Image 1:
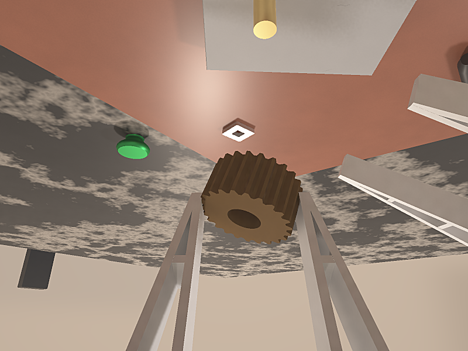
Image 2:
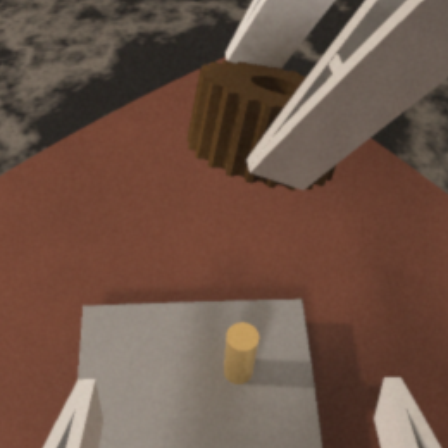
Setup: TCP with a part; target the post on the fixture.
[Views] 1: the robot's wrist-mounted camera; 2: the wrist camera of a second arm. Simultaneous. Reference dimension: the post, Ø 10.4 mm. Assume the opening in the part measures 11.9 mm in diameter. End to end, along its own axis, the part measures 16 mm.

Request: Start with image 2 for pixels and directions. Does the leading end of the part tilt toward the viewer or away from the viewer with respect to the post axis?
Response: toward

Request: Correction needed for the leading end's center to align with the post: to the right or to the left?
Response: right

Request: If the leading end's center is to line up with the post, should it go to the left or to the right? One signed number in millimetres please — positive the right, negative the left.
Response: 0.8

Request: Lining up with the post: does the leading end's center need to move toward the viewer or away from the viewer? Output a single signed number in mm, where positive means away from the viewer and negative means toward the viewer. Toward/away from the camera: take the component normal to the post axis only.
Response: -3.7

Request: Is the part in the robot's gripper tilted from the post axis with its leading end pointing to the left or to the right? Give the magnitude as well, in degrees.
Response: left, 8 degrees
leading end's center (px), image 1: (257, 181)
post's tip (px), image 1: (265, 30)
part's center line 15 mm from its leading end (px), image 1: (245, 216)
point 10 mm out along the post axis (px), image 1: (265, 47)
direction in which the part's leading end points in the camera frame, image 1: [0.33, -0.77, 0.55]
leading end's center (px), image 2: (260, 153)
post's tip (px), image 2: (242, 336)
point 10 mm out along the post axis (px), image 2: (244, 319)
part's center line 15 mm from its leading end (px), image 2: (277, 90)
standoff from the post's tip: 73.1 mm
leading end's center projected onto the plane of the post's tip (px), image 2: (241, 326)
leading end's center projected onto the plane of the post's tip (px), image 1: (256, 30)
